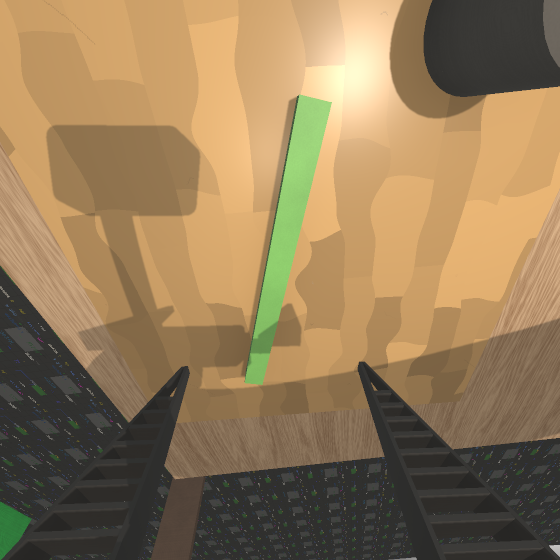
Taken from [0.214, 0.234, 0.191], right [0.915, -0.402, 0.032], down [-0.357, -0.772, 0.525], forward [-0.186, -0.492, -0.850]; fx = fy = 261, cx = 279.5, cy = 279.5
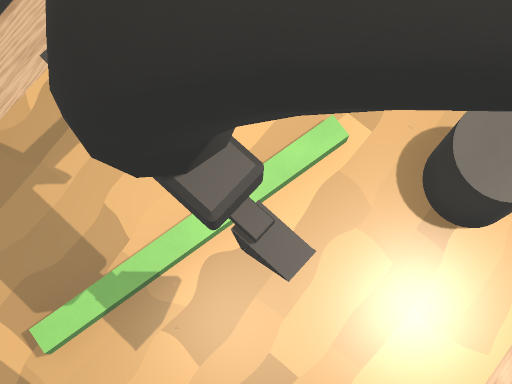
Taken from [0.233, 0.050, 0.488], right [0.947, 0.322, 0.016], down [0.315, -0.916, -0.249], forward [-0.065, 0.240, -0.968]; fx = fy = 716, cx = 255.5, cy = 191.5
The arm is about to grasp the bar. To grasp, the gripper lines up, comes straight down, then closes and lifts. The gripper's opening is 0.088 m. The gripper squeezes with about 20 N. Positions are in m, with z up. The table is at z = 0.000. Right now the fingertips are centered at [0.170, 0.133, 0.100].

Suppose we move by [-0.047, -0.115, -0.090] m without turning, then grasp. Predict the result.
It's held firmly, and lifts cleanly.

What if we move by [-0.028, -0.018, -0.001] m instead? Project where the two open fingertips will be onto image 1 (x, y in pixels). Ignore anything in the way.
[166, 400] and [318, 396]

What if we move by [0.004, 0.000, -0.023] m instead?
[204, 335] and [353, 332]

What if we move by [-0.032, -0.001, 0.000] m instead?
[139, 388] and [301, 384]

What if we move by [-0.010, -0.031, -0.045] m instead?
[217, 348] and [337, 345]

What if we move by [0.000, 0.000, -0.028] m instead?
[201, 332] and [345, 329]

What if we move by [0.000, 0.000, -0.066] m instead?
[212, 296] and [332, 293]
